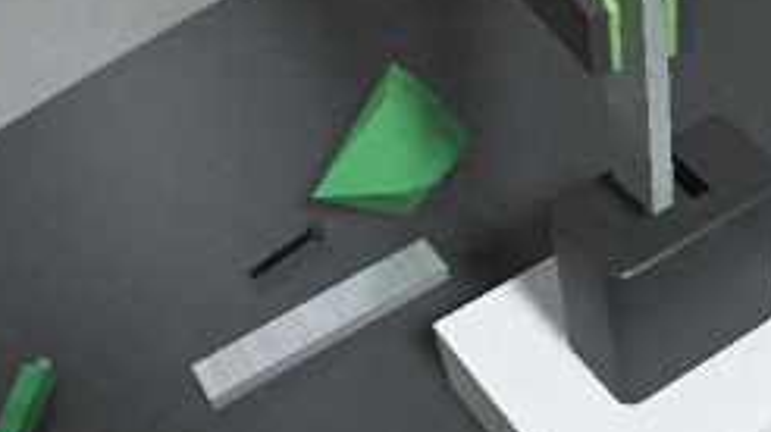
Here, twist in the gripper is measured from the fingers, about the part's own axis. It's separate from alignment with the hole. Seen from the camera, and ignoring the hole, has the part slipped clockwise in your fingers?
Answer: No

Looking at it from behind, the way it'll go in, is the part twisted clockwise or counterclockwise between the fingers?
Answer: counterclockwise

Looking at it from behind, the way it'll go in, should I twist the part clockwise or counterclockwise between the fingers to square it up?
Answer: clockwise

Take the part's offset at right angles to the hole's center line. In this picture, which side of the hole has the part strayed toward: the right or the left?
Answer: It has strayed toward the left.

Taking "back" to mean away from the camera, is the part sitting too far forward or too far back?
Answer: too far forward
